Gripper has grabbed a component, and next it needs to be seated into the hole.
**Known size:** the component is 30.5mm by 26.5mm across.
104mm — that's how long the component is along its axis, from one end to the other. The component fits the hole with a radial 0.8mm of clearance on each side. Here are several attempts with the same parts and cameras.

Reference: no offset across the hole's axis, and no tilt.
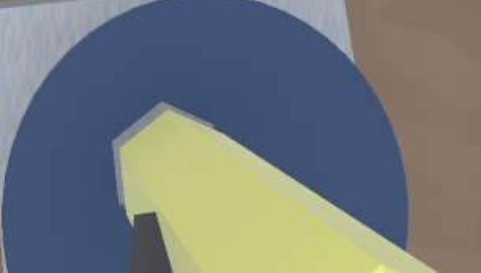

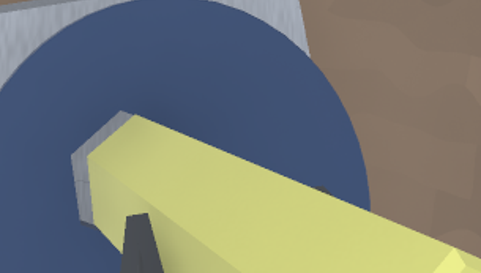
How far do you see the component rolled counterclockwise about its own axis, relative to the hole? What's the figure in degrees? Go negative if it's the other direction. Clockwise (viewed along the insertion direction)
-2.7
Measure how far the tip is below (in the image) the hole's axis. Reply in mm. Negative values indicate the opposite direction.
-0.2
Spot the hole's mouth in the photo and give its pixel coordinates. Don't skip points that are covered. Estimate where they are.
x=131, y=177
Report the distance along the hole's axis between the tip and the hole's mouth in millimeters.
1.8 mm

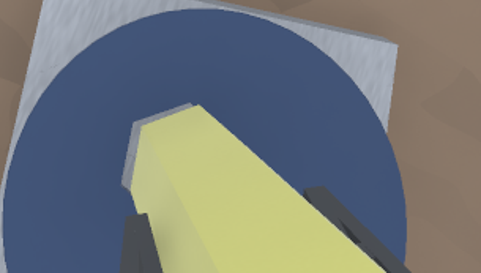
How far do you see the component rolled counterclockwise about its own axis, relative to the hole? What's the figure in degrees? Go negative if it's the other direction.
1.4
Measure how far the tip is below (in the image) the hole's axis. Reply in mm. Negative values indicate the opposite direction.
-2.0
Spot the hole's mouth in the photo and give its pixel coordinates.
x=178, y=164
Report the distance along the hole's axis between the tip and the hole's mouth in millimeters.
11.0 mm

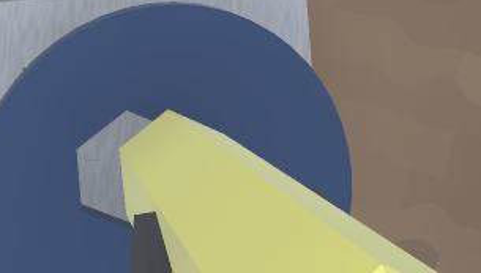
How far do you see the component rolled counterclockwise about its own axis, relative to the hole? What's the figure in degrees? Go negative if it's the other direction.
0.0
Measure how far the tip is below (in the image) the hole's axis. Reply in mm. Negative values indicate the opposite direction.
-4.1
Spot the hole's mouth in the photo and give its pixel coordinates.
x=131, y=171
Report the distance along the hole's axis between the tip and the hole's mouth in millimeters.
11.9 mm

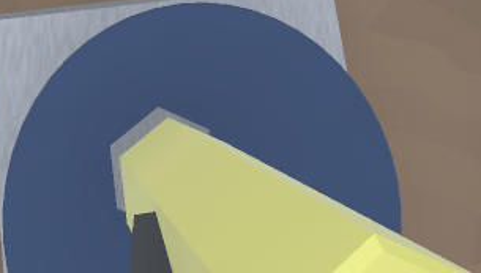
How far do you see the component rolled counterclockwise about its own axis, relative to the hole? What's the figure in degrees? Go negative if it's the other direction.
0.0
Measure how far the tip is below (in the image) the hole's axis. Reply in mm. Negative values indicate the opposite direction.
0.4
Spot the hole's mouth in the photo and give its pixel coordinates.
x=166, y=170
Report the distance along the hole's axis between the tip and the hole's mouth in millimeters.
10.9 mm

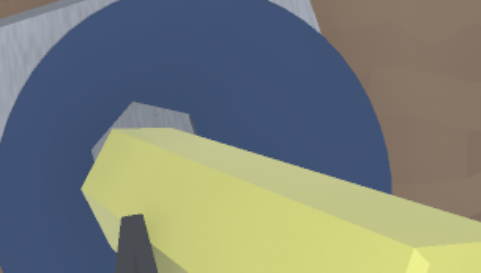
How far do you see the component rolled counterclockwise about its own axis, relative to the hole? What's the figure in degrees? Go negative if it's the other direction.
11.4
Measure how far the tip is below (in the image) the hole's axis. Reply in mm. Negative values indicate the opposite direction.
2.7
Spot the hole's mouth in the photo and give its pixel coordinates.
x=151, y=162
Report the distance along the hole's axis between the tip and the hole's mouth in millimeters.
9.9 mm
